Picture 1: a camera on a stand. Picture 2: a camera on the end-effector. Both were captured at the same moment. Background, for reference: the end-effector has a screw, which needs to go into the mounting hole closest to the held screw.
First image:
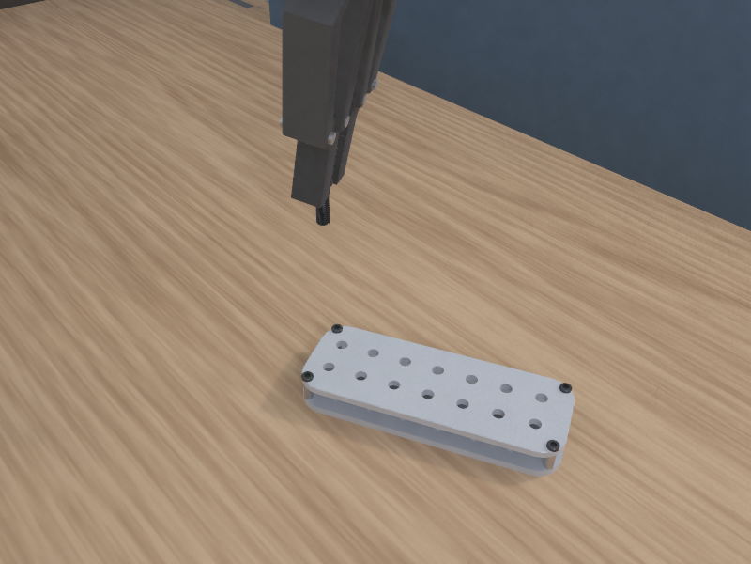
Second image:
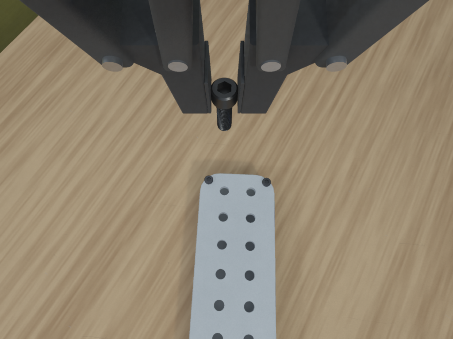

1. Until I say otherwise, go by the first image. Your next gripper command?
It's lined up and straight, so push it straight in.
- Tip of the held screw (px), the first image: x=323, y=222
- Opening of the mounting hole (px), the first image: x=328, y=366
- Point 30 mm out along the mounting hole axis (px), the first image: x=327, y=323
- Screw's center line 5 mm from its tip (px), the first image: x=322, y=212
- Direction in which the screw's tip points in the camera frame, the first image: [-0.02, 0.79, 0.62]
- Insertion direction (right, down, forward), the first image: [-0.01, 0.79, 0.62]
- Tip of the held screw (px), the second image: x=224, y=125
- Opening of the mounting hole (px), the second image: x=224, y=190
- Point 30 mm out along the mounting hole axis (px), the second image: x=224, y=175
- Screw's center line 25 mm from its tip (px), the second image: x=224, y=88
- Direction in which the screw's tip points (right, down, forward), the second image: [0.00, 0.35, 0.94]
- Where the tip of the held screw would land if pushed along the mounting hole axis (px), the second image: x=224, y=190
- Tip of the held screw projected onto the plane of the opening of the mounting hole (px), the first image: x=328, y=366
